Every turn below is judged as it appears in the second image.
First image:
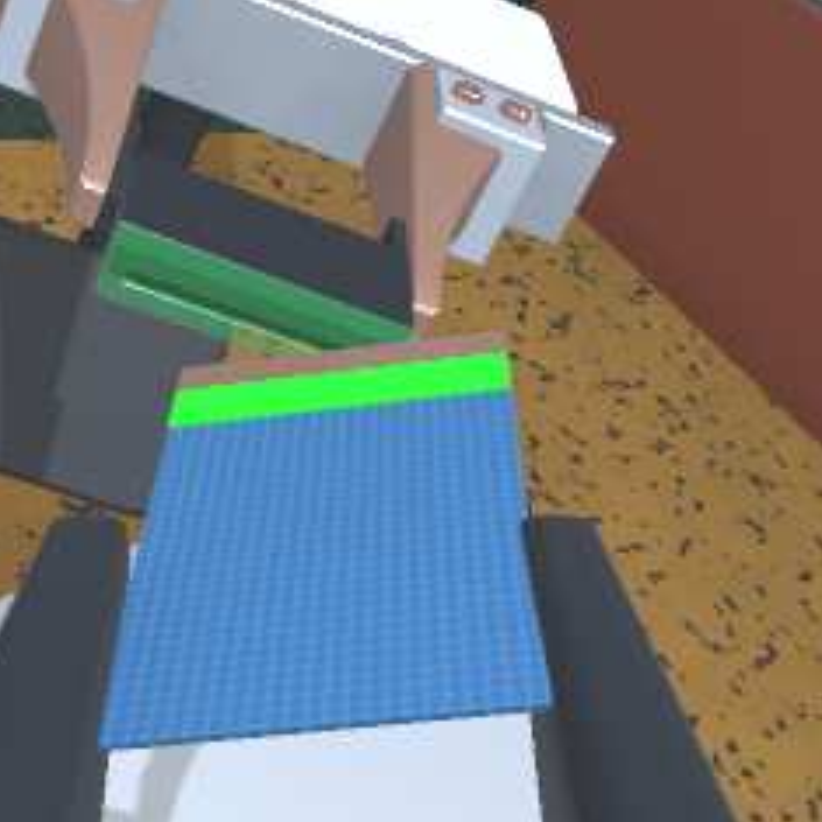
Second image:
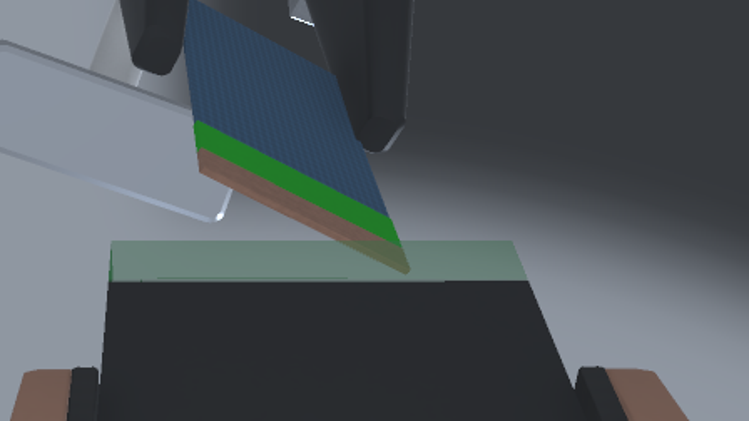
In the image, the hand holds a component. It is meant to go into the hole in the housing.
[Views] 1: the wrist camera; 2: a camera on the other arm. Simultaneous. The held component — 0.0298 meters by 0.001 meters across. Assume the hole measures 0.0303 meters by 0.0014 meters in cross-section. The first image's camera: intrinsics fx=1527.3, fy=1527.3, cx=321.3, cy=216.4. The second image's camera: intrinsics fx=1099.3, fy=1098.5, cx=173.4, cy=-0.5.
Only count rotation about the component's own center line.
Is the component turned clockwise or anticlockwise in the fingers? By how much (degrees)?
9 deg clockwise
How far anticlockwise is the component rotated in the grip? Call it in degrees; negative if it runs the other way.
-9
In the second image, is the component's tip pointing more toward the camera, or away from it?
Toward
